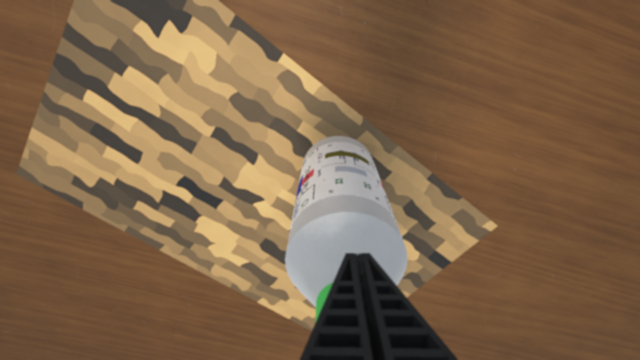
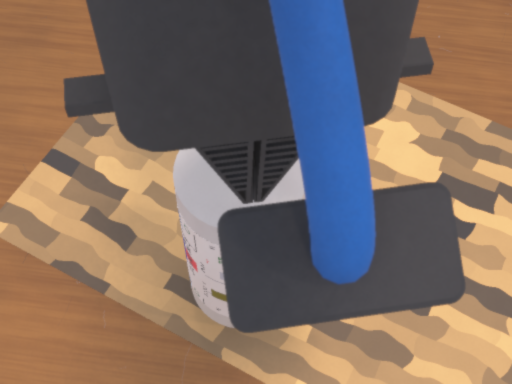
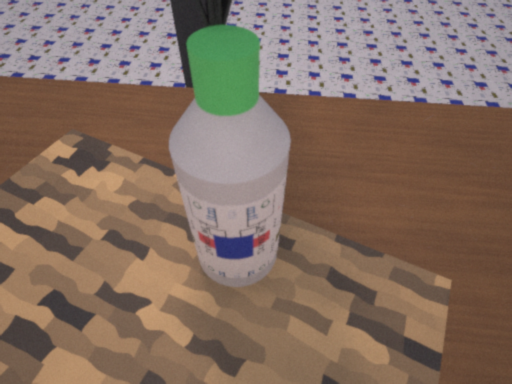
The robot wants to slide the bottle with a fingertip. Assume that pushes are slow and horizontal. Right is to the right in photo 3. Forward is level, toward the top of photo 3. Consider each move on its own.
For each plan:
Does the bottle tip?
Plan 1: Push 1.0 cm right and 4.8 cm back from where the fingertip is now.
Yes
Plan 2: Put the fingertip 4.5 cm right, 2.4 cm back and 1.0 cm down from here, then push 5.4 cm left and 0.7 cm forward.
Yes
